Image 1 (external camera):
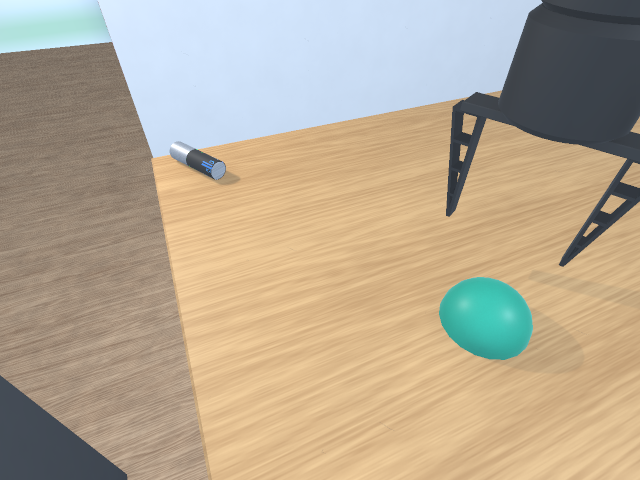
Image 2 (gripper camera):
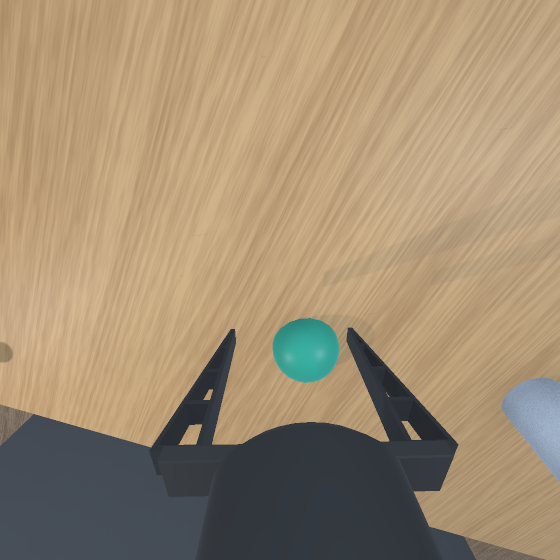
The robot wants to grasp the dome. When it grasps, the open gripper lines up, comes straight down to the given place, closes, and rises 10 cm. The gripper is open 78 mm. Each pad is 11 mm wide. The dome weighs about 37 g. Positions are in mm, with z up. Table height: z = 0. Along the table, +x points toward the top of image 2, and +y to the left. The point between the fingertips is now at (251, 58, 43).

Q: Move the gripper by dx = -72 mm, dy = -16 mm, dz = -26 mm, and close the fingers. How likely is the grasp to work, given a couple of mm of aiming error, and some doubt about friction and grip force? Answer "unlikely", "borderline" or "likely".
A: unlikely

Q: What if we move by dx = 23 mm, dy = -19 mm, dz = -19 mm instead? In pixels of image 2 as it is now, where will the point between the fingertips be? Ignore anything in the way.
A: (316, 293)

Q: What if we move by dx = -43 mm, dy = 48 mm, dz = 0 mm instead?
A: (228, 382)
